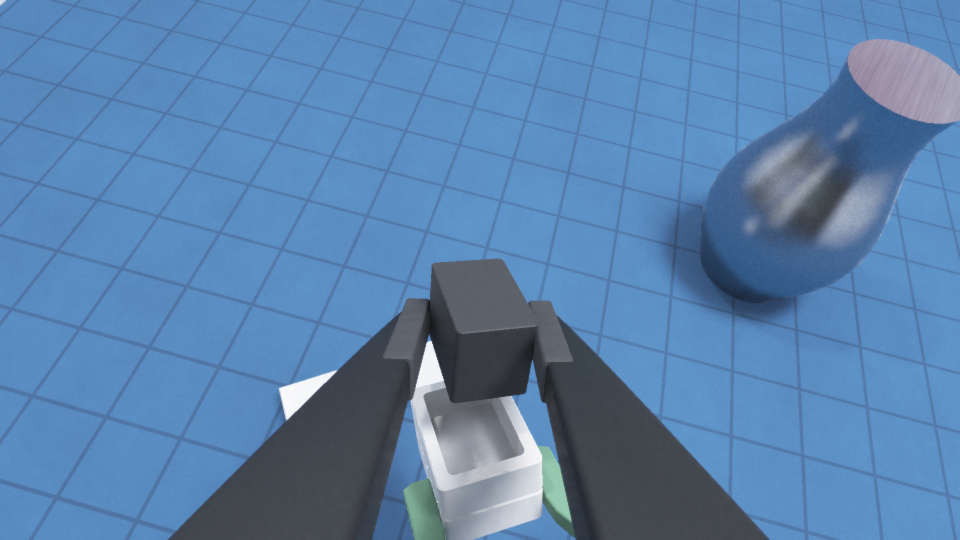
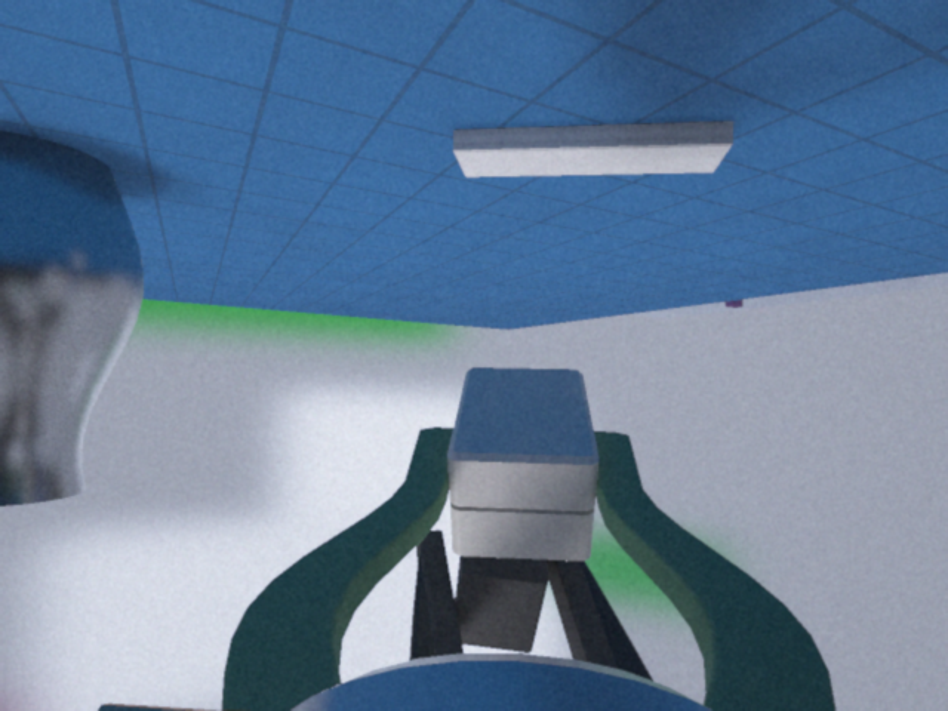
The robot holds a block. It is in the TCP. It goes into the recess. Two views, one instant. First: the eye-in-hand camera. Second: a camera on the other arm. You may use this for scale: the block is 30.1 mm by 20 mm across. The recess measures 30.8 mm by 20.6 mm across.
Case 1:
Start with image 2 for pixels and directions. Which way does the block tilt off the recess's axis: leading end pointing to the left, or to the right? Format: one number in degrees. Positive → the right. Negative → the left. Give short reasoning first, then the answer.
Leading end at x=505, y=533
20 mm back along its center line: x=493, y=594
If it were straight, that would be at x=505, y=592
The difference has a component of 11.1 px to the left
At about 3.81 px/mm, that's 11.1 / 3.81 = 2.9 mm
Its rear end leans asin(2.9 / 20) = 8° that way, so its leading end points to the right
Answer: 8

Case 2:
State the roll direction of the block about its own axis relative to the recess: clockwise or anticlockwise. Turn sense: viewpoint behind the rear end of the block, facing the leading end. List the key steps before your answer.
Across its leading end, its midline runs from x=465, y=528 to x=544, y=539
Matched to the recess, that would run from x=465, y=527 to x=545, y=540
So it's rolled about 2° clockwise
Answer: Clockwise

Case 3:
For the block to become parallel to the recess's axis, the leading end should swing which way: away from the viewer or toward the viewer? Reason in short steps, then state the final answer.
Leading end at x=505, y=533
20 mm back along its center line: x=493, y=594
If it were straight, that would be at x=505, y=592
The difference has a component of 2.6 px toward the viewer
At about 3.03 px/mm, that's 2.6 / 3.03 = 0.9 mm
Its rear end leans asin(0.9 / 20) = 3° that way, so its leading end points away from the viewer
Answer: Toward

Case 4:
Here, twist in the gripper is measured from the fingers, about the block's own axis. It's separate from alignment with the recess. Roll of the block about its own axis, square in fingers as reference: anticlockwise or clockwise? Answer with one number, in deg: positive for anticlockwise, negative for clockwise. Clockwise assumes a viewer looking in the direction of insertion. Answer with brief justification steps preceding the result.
Across its leading end, its midline runs from x=465, y=528 to x=544, y=539
Square in the fingers, that would run from x=466, y=536 to x=542, y=531
So it's rolled about 16° anticlockwise
Answer: 16

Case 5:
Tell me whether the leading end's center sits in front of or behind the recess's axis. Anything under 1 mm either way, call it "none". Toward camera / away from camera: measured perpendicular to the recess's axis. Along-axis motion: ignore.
Behind

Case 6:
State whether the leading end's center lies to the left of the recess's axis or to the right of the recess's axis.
Left
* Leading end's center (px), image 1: x=474, y=359
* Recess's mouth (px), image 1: x=471, y=421
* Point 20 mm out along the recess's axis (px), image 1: x=465, y=366
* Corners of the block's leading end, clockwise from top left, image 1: x=427, y=328, x=494, y=321, x=527, y=394, x=450, y=404
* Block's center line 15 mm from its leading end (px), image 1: x=479, y=314
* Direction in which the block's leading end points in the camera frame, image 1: [-0.10, 0.84, 0.54]
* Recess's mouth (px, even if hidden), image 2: x=521, y=497
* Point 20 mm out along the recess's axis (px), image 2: x=520, y=564
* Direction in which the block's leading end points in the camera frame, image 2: [0.13, -0.91, -0.39]
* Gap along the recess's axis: 16.2 mm
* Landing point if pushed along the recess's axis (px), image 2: x=505, y=480
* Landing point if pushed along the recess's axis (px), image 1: x=478, y=402

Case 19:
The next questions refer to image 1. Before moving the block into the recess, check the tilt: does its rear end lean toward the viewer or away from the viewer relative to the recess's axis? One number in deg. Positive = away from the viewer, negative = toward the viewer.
-1
